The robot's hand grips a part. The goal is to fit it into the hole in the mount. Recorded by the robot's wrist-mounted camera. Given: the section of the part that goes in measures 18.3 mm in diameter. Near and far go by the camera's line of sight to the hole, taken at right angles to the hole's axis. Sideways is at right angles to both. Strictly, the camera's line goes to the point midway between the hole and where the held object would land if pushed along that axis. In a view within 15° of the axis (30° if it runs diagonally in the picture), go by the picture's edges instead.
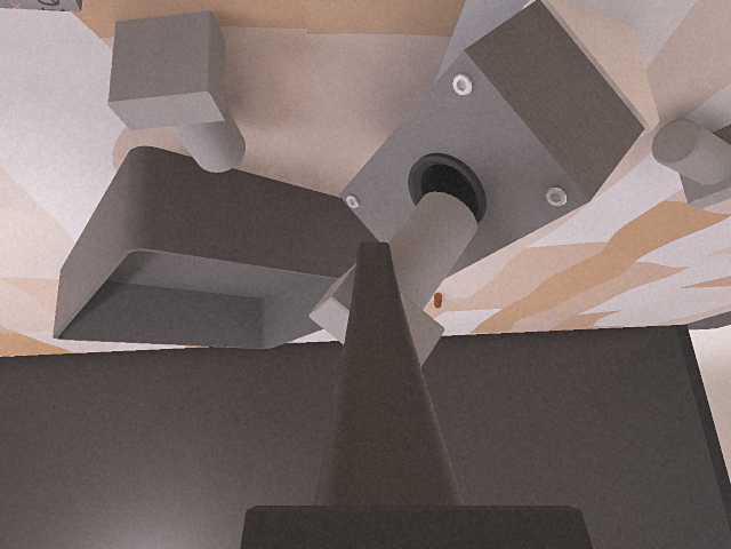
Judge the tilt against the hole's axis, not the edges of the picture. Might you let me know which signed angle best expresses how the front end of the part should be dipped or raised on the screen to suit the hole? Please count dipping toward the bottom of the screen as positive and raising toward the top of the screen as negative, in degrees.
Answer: +8°
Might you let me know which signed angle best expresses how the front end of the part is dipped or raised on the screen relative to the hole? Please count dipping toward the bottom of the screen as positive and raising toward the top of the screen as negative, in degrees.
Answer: -8°
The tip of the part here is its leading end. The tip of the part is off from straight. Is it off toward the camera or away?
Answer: toward
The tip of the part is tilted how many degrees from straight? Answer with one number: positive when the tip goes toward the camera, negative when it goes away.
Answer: +9°
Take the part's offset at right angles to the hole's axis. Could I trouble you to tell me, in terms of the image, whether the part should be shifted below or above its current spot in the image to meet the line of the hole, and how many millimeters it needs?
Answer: Above, 4.9 mm
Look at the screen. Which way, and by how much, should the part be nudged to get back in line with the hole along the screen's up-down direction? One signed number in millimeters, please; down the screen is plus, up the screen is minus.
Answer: -4.9 mm
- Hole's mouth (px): (443, 196)
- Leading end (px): (450, 213)
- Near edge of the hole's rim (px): (460, 179)
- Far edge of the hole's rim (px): (428, 211)
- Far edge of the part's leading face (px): (438, 223)
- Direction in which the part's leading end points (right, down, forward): [0.56, -0.74, 0.37]
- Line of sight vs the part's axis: 57 degrees
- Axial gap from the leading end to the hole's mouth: 3.2 mm
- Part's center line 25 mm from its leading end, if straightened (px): (400, 262)
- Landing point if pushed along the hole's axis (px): (456, 207)
